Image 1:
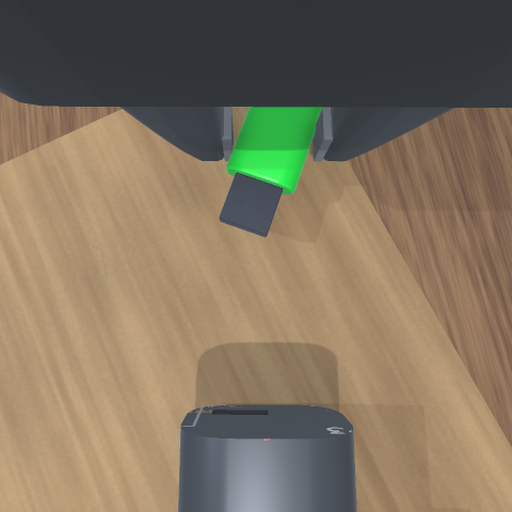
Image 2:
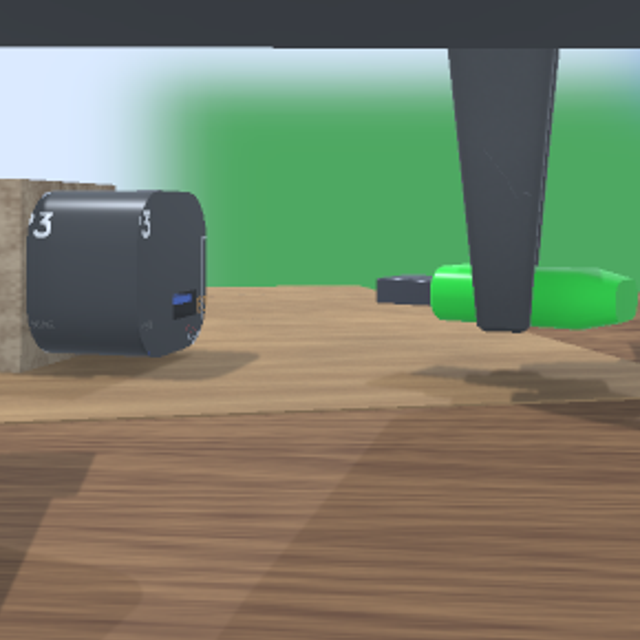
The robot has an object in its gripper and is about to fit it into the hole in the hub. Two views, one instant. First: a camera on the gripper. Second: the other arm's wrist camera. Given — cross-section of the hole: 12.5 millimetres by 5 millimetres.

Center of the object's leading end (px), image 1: (242, 228)
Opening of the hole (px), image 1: (240, 412)
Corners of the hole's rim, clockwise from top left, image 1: (213, 409), (267, 410), (268, 414), (211, 414)
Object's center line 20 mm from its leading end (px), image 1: (270, 152)
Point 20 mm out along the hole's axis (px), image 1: (240, 320)
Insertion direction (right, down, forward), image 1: [0.00, 0.97, -0.23]
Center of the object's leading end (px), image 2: (391, 288)
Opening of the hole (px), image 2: (185, 304)
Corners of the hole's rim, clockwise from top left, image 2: (173, 294), (196, 289), (196, 313), (173, 320)
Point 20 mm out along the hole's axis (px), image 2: (282, 307)
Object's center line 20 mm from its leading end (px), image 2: (492, 293)
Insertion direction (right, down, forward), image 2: [-0.96, 0.00, 0.27]
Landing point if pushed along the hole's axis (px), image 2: (184, 283)
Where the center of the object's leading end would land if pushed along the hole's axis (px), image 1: (242, 416)

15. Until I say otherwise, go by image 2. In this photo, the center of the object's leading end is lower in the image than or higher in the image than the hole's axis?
Higher

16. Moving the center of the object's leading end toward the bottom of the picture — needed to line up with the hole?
Yes

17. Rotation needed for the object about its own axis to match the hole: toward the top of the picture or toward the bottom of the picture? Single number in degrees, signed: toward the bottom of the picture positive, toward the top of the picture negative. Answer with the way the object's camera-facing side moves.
0

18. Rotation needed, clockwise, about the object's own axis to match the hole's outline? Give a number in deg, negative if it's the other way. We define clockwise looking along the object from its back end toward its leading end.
0

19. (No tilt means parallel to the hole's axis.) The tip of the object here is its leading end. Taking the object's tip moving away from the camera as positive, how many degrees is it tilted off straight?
19°

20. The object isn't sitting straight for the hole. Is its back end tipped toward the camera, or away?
Toward

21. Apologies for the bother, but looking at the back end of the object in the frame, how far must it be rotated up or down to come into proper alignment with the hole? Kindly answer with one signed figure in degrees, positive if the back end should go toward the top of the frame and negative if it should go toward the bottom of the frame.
+2°

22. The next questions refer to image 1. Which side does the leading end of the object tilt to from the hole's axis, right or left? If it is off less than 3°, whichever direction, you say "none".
Left
